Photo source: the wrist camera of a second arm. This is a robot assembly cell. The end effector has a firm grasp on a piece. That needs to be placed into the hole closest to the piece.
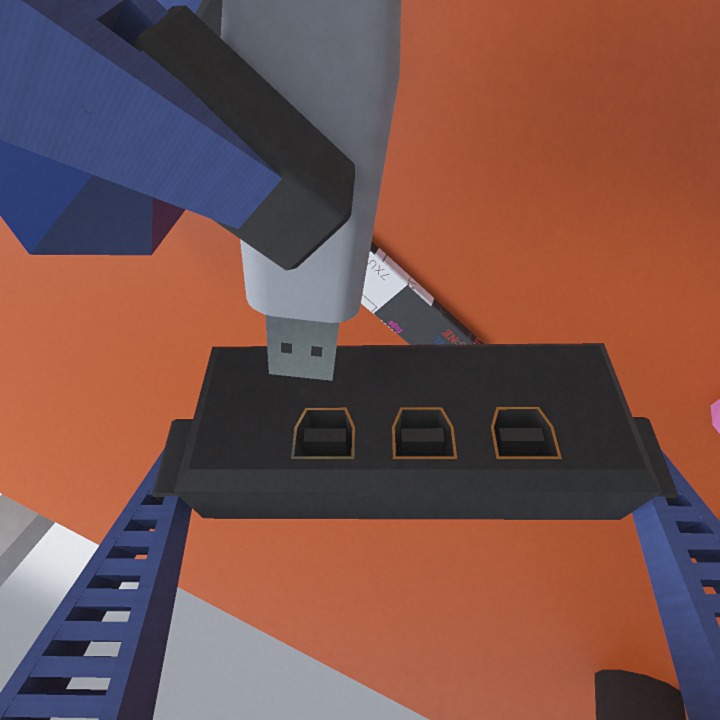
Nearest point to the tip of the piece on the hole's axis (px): (313, 382)
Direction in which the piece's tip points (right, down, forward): [-0.12, 0.62, 0.78]
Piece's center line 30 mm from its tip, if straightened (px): (251, 125)
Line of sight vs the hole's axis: 27.3°
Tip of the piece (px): (304, 356)
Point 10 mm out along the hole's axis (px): (316, 398)
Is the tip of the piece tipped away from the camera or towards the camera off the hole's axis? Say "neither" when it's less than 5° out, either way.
neither
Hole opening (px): (324, 432)
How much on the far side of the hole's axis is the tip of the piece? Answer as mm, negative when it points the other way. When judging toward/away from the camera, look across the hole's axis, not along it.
4.3
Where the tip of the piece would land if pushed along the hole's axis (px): (316, 409)
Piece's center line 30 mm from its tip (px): (312, 119)
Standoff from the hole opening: 14.1 mm
